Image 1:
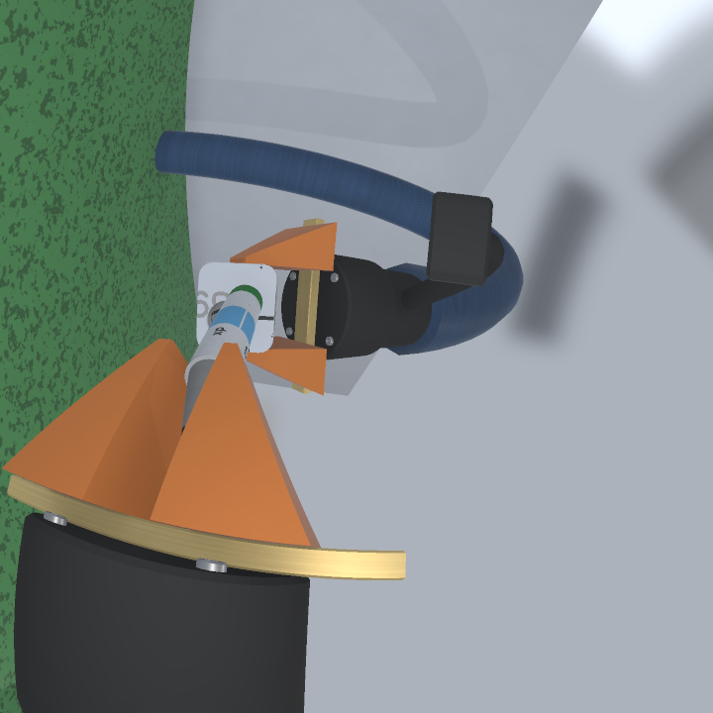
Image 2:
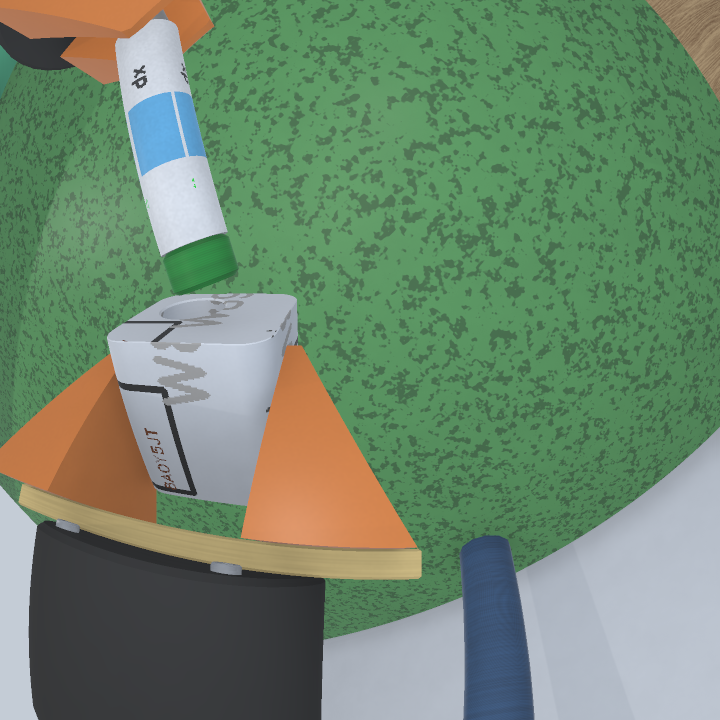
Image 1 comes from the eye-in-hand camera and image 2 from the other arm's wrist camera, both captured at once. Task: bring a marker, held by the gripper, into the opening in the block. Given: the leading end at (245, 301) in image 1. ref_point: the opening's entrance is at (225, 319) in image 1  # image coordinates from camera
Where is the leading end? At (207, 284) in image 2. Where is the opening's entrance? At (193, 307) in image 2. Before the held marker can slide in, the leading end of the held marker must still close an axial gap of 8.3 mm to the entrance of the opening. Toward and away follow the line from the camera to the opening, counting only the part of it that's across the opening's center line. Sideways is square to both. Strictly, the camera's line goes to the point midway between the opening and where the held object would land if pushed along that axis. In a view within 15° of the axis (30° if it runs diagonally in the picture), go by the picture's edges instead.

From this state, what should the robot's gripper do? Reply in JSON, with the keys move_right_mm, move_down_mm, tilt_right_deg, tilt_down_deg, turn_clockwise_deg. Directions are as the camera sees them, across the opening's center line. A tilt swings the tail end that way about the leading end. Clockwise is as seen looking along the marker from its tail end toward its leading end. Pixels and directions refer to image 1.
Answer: {"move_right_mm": -10.6, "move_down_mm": 8.4, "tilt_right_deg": 4, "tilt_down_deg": -16, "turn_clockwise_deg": 0}
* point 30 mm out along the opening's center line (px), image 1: (212, 327)
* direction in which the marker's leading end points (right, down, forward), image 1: [-0.13, -0.47, 0.87]
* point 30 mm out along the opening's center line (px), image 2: (185, 188)
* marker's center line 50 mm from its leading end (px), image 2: (153, 81)
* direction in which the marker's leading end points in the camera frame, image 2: [0.25, 0.89, 0.37]
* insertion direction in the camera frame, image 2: [-0.04, 0.90, 0.43]
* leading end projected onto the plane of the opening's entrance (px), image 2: (211, 320)
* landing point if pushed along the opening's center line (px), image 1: (247, 300)
